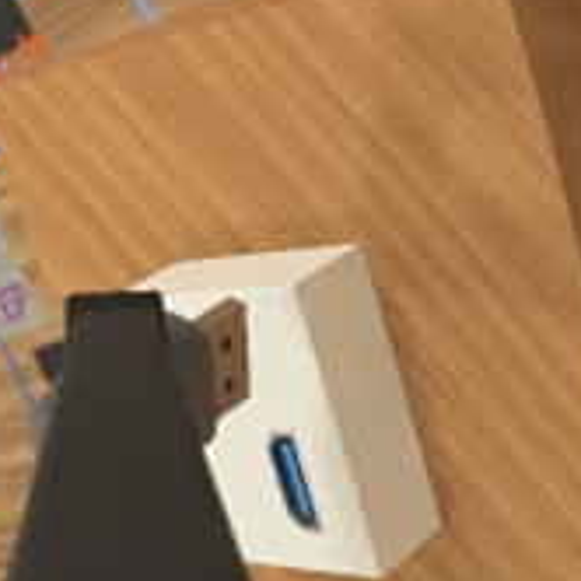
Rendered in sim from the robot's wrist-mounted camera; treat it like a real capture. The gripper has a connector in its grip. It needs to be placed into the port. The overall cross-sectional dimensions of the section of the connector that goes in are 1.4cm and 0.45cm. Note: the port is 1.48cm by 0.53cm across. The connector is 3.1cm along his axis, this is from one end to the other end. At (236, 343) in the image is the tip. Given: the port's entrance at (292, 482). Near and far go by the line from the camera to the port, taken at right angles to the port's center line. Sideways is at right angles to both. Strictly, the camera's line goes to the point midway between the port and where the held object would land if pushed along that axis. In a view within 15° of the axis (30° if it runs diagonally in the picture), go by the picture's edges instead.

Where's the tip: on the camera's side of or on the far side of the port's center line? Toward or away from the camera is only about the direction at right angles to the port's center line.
Camera's side
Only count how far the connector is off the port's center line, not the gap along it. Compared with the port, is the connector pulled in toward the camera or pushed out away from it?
Pulled in
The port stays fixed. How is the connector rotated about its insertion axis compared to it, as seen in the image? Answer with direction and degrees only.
clockwise 22 degrees
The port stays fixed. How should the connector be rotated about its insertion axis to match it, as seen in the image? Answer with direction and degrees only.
counterclockwise 22 degrees
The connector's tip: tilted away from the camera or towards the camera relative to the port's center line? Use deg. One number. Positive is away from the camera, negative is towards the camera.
-3
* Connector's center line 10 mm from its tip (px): (182, 379)
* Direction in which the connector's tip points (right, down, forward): [0.74, -0.47, 0.49]
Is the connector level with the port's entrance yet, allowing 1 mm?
No
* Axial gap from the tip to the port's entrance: 11 mm
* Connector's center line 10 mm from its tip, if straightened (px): (183, 377)
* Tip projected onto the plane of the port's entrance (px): (289, 310)
